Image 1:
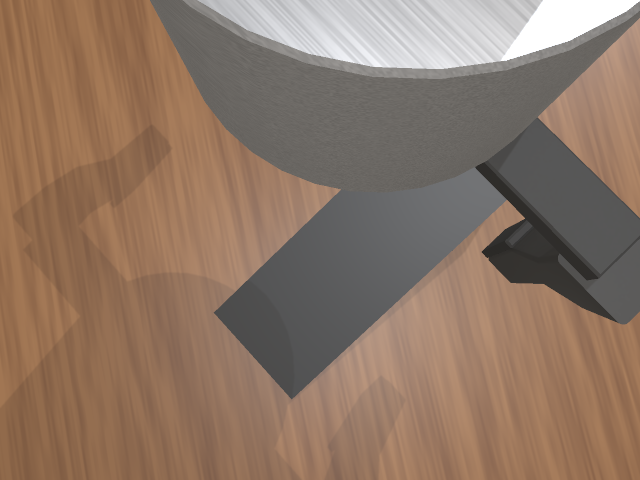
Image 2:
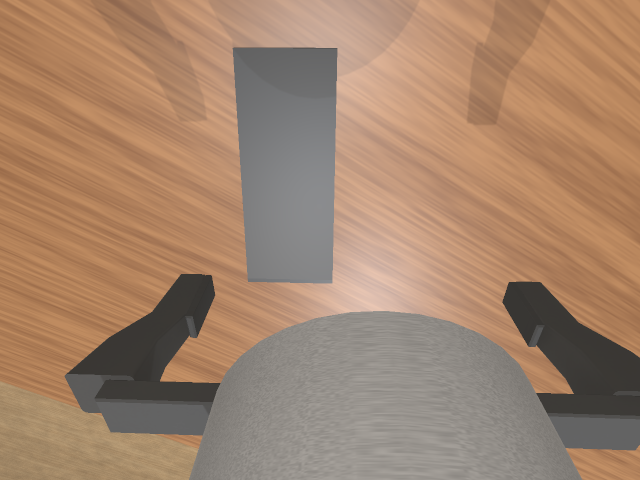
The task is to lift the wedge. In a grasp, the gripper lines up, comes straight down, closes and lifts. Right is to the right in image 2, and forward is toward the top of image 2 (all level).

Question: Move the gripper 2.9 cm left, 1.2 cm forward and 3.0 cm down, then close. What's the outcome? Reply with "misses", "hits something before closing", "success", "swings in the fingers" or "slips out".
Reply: misses

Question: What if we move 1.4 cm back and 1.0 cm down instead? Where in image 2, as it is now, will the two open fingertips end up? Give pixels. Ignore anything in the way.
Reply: (226, 298) and (485, 305)

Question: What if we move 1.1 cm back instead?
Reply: (218, 308) and (497, 315)

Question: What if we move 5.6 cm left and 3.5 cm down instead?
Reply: (108, 232) and (339, 236)
